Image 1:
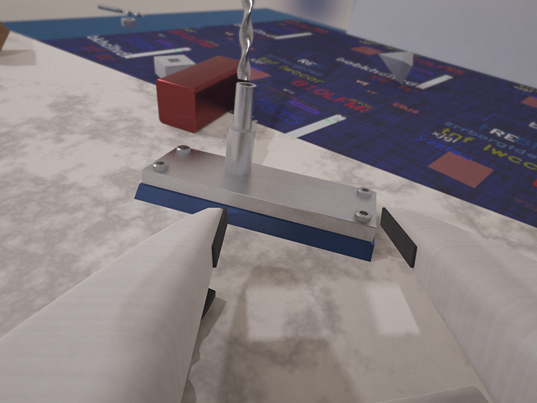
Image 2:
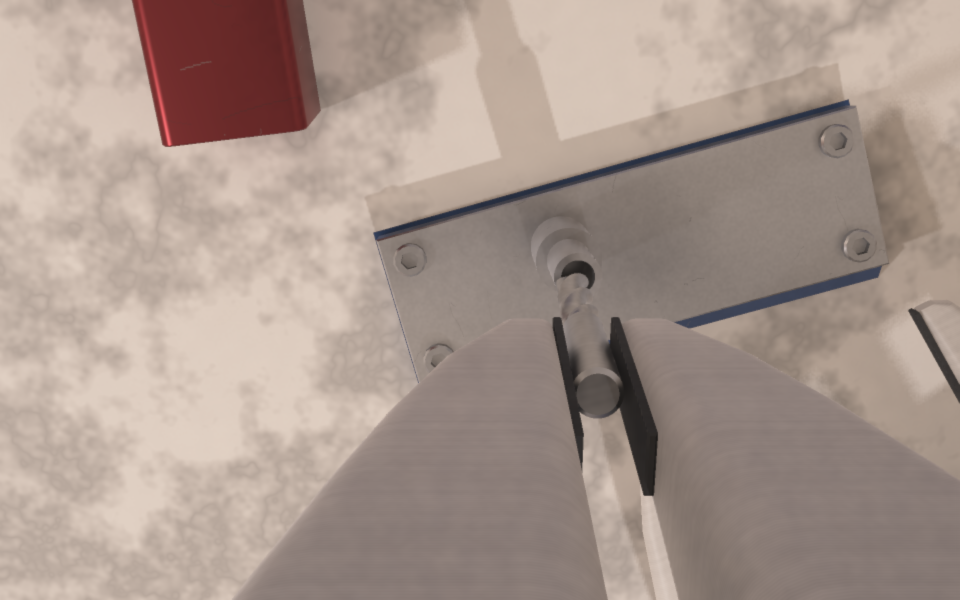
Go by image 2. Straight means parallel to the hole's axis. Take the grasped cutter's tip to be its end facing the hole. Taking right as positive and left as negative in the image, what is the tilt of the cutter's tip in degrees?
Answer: 3°
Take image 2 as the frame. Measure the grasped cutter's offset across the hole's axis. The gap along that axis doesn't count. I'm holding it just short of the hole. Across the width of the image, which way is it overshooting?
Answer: To the left.
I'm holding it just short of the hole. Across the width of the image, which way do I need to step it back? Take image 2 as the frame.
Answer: To the right.
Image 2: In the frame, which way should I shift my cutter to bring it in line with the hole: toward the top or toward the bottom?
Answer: top
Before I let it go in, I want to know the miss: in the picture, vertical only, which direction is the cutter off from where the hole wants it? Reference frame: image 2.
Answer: Down
